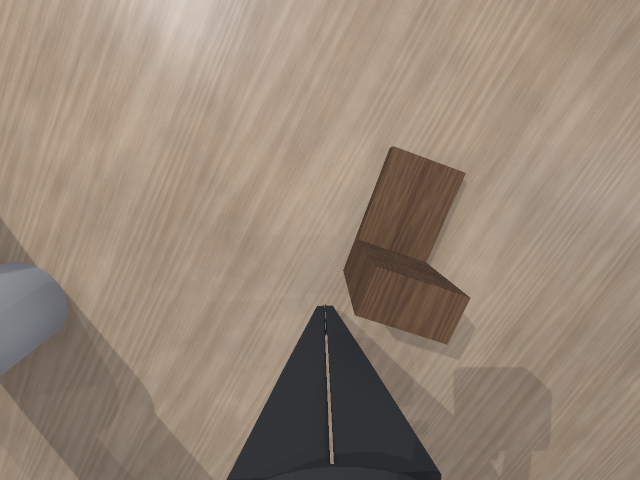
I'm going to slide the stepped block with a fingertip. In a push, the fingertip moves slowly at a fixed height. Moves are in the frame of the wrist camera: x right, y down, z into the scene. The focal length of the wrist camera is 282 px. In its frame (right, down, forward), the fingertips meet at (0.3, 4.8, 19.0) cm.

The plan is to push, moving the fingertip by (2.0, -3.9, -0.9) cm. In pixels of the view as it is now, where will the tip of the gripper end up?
(357, 254)

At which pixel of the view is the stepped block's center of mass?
(398, 260)

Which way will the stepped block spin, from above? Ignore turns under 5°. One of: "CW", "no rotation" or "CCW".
CW
